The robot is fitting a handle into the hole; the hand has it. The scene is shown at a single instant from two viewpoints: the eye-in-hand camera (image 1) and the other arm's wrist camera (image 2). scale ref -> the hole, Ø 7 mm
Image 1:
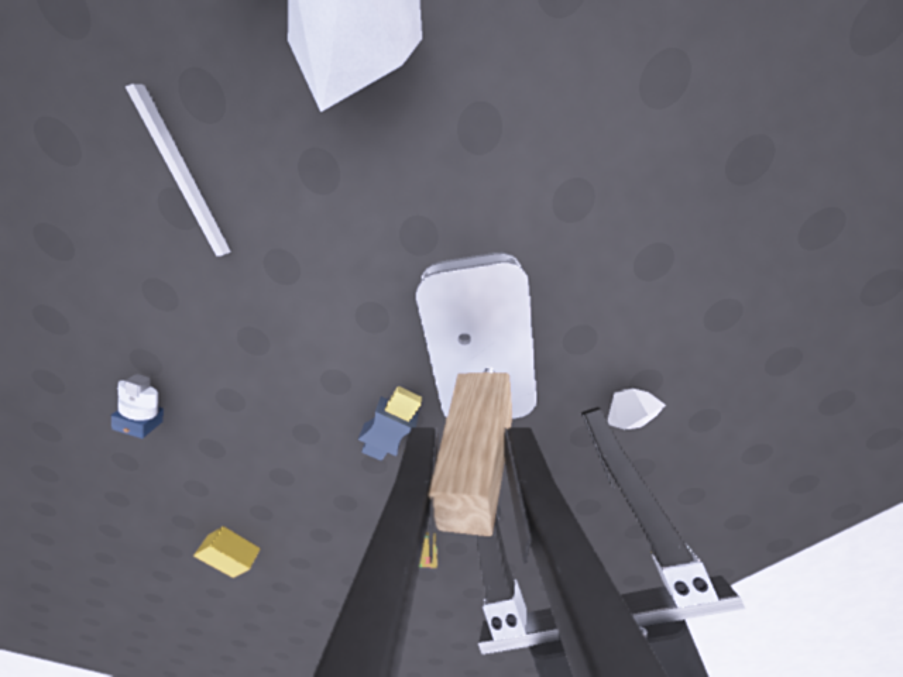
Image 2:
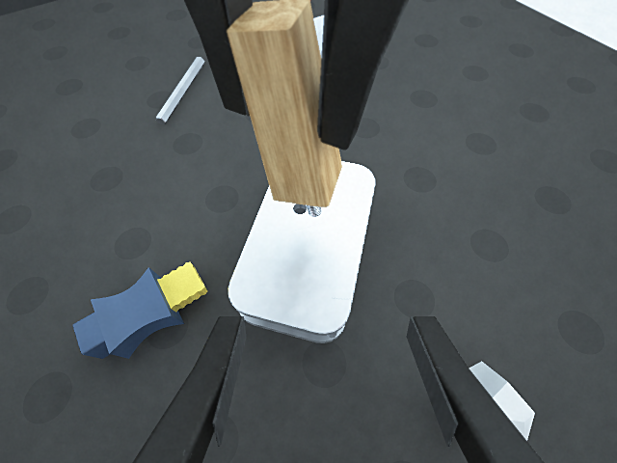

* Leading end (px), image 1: (489, 372)
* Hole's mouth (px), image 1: (464, 339)
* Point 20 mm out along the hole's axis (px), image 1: (464, 359)
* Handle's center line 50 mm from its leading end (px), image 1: (474, 447)
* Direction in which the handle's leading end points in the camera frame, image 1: [0.21, -0.43, 0.88]
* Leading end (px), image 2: (315, 212)
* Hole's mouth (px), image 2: (300, 208)
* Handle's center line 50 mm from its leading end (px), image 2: (291, 109)
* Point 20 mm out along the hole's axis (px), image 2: (298, 183)
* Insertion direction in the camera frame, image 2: [0.01, 0.49, 0.87]
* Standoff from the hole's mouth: 17 mm
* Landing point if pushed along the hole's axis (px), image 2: (314, 231)
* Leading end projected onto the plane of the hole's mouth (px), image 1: (487, 354)
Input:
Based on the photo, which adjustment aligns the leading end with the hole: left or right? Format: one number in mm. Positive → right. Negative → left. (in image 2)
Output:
-7
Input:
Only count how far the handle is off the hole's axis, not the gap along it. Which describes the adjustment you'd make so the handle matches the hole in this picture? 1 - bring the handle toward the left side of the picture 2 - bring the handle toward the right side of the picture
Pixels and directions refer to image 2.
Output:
1
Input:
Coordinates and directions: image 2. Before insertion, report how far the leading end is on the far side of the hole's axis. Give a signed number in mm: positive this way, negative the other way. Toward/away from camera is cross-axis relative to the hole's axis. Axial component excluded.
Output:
-13
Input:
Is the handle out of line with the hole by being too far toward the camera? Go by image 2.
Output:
Yes
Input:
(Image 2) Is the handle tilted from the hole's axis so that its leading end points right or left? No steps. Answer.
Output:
Right
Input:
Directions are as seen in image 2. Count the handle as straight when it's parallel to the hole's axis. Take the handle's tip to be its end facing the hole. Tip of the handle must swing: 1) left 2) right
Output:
1
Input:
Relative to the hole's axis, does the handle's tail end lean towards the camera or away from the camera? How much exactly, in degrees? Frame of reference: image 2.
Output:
Away, 6°
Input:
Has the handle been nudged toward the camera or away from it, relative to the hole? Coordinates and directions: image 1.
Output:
Away from it
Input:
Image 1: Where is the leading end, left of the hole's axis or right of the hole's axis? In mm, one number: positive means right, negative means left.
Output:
+11
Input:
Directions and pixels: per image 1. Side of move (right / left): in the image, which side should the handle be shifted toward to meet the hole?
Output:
Left
